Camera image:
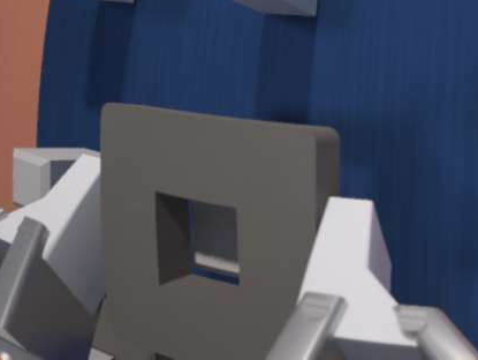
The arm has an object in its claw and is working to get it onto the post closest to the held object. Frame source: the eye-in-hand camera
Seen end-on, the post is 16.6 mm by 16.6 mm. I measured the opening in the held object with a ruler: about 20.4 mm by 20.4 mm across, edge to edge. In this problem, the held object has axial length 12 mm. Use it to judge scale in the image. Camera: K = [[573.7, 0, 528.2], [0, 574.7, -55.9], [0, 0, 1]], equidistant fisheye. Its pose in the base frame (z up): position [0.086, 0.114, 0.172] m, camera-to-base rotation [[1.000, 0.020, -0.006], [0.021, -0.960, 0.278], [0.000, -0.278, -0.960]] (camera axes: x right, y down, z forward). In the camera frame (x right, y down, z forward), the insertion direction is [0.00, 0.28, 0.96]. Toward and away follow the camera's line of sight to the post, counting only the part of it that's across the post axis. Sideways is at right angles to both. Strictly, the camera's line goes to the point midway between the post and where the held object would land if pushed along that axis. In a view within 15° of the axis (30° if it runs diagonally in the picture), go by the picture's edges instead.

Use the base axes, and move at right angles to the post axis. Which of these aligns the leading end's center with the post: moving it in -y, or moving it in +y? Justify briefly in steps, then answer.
Move down in the image ≈ -0.3 mm, along [0.47, -0.88, 0.00]
Move away from the camera ≈ 4.6 mm, along [-0.88, -0.47, 0.00]
y: -0.3 × -0.88 + 4.6 × -0.47 = -1.9 mm
So: -y
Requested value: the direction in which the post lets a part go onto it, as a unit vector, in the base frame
[0.00, 0.00, -1.00]
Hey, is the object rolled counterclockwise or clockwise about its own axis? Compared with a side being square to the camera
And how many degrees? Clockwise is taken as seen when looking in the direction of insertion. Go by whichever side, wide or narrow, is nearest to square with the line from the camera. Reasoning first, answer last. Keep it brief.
Across its leading end, its midline runs from [227, 116] to [235, 350]
Square to the camera, that would run from [185, 122] to [279, 352]
So it's rolled about 25° clockwise
So: clockwise, 25°
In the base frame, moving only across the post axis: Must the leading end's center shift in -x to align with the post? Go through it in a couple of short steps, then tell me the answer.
Move down in the image ≈ -0.3 mm, along [0.47, -0.88, 0.00]
Move away from the camera ≈ 4.6 mm, along [-0.88, -0.47, 0.00]
x: -0.3 × 0.47 + 4.6 × -0.88 = -4.2 mm
So: yes
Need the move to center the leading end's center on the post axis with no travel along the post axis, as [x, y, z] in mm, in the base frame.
[-4.2, -1.9, 0.0]
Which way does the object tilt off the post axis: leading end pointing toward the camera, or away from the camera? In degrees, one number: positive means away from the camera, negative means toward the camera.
-3
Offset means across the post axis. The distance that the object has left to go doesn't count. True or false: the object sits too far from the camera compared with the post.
False
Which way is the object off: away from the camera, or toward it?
toward
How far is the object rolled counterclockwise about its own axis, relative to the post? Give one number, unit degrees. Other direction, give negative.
1
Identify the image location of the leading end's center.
[227, 239]
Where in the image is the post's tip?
[217, 241]
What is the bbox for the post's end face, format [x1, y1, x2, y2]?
[193, 209, 242, 273]
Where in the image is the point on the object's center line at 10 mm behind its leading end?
[201, 247]
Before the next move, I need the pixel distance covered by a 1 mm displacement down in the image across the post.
4.5
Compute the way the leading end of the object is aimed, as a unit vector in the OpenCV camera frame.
[0.05, 0.28, 0.96]
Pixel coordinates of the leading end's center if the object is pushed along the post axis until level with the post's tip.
[233, 237]
